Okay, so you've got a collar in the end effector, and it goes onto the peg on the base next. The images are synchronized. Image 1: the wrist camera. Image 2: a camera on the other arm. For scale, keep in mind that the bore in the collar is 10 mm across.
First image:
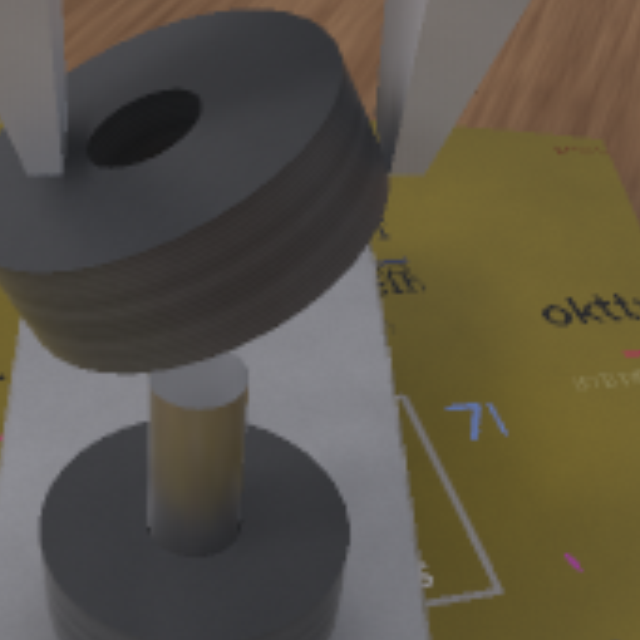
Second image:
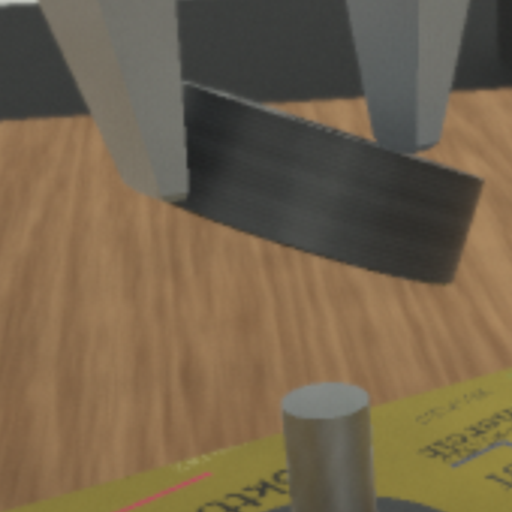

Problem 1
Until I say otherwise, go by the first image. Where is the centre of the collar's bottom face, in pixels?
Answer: [202, 231]
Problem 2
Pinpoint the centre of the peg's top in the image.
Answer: [198, 375]
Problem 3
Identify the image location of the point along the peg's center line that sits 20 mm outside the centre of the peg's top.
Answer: [203, 199]
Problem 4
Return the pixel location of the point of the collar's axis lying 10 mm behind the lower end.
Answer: [151, 142]
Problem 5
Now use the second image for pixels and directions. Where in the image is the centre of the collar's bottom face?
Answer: [302, 236]
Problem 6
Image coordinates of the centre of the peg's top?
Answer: [325, 400]
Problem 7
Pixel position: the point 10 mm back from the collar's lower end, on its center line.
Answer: [330, 144]
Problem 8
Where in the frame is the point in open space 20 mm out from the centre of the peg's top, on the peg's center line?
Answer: [310, 224]
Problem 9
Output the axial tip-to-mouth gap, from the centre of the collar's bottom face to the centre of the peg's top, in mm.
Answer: 18.1 mm
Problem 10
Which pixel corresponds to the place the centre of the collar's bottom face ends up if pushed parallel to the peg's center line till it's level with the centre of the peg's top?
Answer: [316, 393]
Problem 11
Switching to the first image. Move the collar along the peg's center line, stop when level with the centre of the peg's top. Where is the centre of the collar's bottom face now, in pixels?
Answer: [198, 390]
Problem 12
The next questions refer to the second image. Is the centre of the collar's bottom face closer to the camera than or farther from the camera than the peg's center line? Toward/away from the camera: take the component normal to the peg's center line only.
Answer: Farther
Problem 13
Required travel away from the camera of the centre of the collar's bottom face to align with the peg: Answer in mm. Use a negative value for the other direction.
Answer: -2.0
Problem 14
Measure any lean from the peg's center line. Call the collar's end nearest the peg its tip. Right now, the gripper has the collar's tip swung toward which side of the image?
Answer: Left
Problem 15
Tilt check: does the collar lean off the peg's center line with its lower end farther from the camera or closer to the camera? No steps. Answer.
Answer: Closer
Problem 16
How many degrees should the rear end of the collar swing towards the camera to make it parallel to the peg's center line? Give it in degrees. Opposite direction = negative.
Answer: +13
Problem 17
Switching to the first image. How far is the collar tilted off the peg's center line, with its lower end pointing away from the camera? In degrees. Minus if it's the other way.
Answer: +3
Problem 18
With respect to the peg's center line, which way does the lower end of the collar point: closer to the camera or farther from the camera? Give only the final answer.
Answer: Farther
